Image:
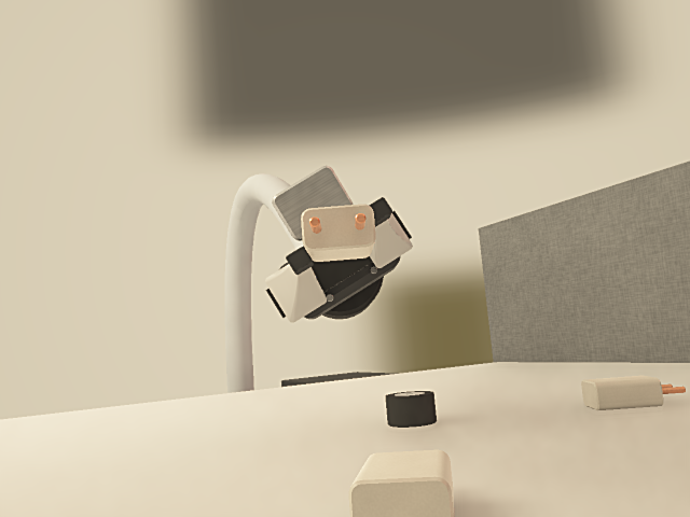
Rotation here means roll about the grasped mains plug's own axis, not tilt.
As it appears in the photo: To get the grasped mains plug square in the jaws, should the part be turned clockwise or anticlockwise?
anticlockwise
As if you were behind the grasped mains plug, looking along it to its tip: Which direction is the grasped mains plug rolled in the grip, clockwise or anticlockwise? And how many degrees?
anticlockwise, 28°
